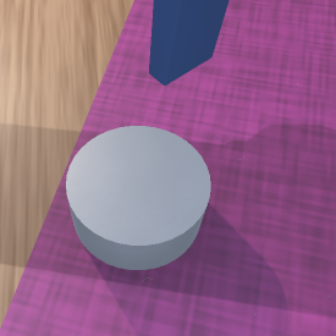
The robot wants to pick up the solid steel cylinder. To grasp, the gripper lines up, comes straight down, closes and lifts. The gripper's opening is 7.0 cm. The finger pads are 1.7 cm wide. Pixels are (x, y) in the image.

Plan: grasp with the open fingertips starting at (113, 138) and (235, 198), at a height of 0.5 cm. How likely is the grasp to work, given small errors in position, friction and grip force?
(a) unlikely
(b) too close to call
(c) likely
a
